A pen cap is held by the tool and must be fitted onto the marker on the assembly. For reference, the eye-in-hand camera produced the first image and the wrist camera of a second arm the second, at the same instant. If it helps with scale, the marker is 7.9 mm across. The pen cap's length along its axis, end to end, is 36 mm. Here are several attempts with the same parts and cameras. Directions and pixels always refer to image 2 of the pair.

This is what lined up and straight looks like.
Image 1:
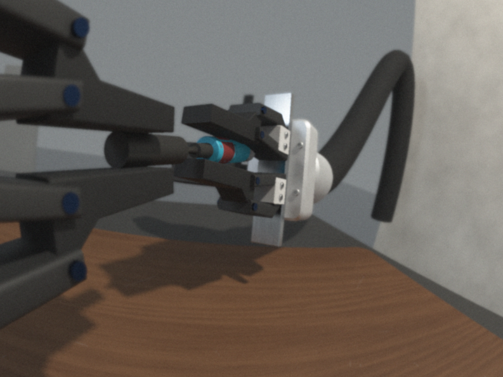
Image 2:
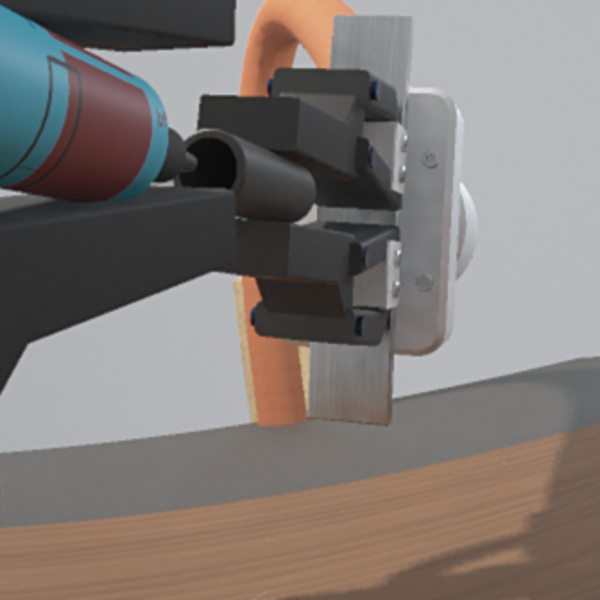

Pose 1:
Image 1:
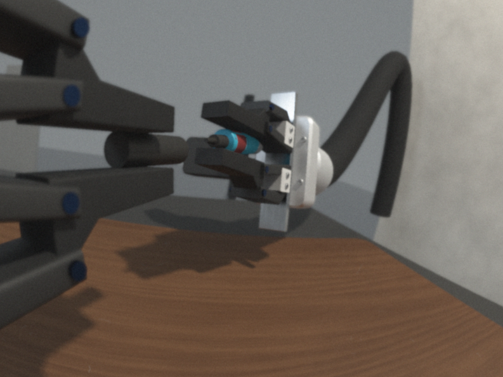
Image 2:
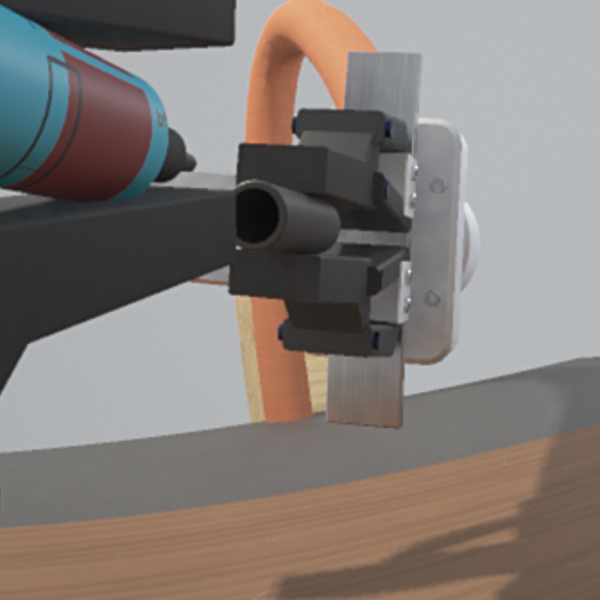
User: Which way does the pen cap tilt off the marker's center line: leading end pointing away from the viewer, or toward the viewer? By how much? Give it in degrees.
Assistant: 0.0°
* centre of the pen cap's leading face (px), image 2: (253, 215)
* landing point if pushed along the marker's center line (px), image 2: (183, 201)

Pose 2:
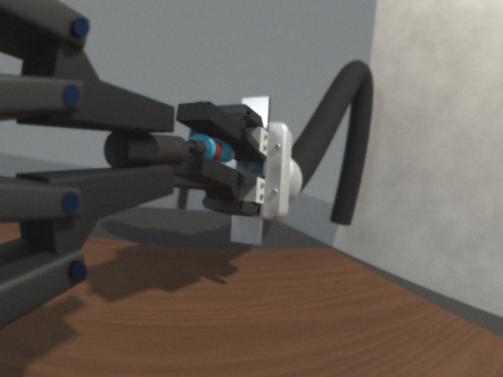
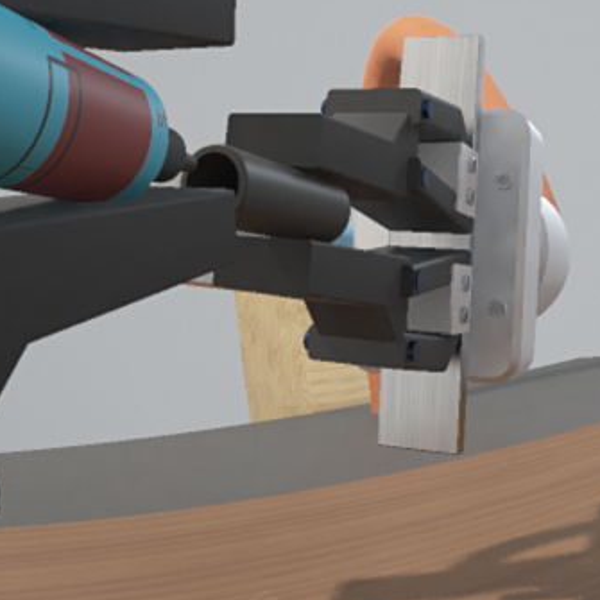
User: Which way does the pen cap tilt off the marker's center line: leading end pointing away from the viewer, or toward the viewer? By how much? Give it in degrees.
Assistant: 10.4° away
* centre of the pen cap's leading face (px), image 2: (211, 184)
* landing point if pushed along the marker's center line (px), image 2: (193, 179)

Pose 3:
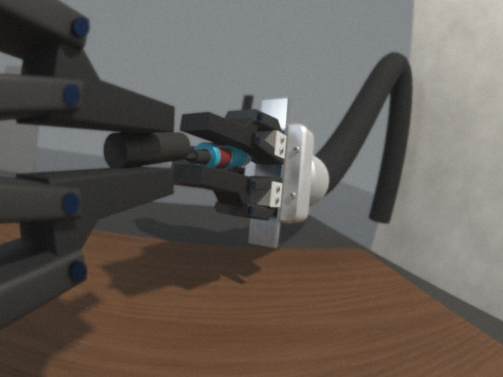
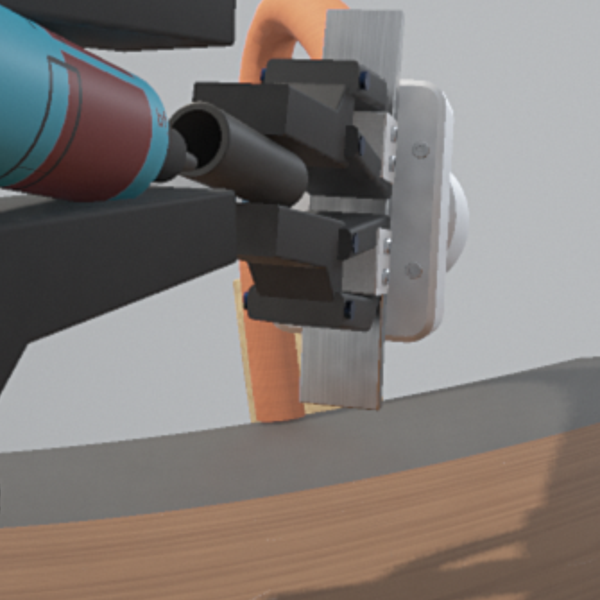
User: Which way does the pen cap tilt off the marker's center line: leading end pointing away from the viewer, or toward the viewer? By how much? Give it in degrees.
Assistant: 3.5° away
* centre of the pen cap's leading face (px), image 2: (194, 139)
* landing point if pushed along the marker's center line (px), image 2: (162, 126)

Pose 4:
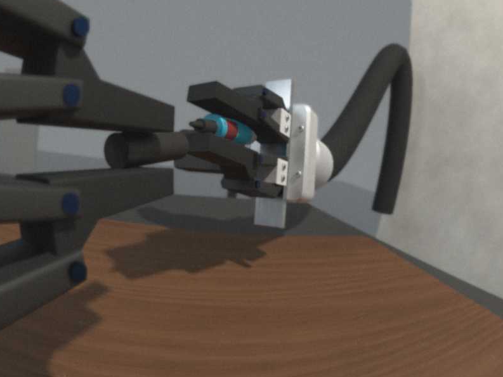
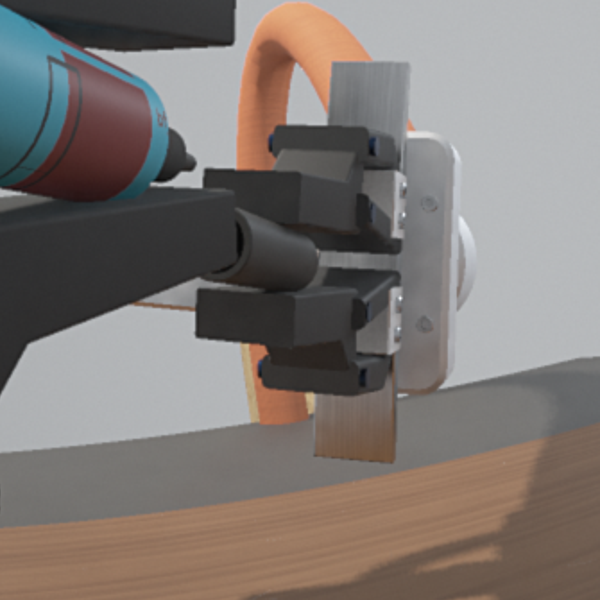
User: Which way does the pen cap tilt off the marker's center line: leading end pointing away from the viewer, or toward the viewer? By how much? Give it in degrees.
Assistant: 0.6° away
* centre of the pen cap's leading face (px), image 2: (215, 242)
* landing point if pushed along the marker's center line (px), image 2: (181, 239)
